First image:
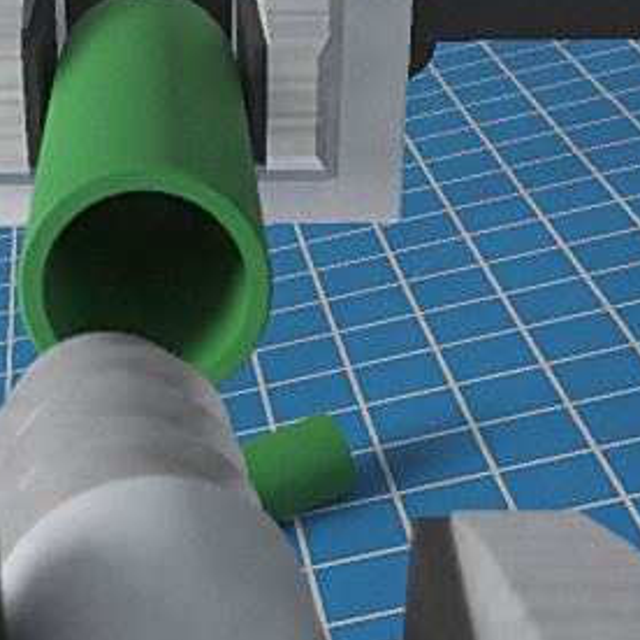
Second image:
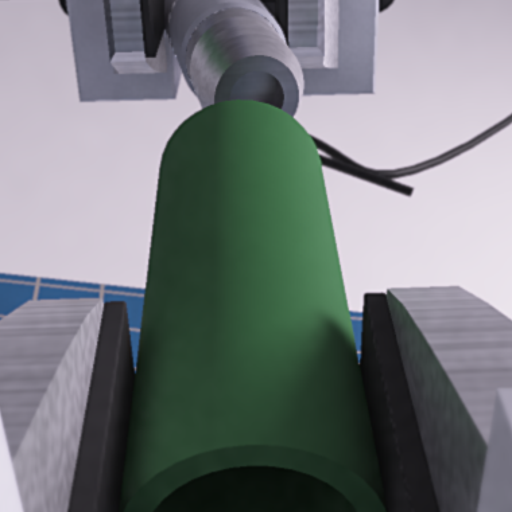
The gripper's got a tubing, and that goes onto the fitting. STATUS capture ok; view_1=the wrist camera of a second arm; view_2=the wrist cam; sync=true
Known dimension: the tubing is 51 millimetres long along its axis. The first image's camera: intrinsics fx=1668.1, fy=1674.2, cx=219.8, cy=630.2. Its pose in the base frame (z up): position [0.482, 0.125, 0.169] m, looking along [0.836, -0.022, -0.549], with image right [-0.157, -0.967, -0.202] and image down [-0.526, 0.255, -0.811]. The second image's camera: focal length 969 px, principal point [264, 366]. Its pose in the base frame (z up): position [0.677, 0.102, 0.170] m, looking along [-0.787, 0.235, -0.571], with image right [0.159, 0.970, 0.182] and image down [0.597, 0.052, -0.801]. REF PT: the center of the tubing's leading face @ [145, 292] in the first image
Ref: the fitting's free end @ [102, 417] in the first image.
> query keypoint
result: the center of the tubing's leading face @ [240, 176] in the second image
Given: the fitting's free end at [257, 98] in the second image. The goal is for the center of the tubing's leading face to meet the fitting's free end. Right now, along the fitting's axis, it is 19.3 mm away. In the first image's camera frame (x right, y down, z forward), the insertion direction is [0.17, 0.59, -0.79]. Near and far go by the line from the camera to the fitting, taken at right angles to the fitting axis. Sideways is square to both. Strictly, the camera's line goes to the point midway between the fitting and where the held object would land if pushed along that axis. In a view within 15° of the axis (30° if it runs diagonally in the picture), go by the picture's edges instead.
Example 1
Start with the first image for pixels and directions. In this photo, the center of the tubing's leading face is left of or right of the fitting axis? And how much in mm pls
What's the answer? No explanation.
right, 4.5 mm
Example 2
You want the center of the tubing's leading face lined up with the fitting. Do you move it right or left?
left
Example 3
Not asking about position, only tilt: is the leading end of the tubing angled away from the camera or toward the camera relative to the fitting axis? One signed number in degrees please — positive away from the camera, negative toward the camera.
-6
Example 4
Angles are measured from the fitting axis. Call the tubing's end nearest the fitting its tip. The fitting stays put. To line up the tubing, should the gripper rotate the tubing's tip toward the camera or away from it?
Rotate the tip 6° away from the camera.
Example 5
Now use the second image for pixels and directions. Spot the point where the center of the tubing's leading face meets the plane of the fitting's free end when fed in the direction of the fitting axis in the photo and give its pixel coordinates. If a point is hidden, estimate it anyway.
[216, 117]
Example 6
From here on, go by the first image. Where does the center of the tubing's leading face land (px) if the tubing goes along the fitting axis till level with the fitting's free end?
[192, 439]
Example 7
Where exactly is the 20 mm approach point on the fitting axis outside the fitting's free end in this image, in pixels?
[66, 265]
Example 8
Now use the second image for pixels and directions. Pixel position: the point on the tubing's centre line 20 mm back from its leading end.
[244, 278]
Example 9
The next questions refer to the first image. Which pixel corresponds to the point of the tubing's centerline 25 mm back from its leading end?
[146, 174]
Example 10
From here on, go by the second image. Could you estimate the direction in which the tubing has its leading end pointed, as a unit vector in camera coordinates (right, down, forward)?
[-0.04, -0.60, 0.80]
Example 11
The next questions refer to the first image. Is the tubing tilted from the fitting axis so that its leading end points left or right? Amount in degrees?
left, 7 deg
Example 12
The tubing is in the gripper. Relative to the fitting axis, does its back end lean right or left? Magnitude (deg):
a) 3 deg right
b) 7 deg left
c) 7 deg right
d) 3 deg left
c
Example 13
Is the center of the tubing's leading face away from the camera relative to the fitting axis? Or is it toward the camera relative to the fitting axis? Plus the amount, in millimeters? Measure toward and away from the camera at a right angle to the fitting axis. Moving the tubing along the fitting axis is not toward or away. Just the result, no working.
away, 3.0 mm
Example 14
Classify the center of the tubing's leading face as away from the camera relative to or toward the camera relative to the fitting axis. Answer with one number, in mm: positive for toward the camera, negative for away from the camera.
-3.0
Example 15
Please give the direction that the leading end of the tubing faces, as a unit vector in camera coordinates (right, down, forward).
[0.03, 0.54, -0.84]
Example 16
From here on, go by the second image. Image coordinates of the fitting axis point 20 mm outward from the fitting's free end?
[289, 157]
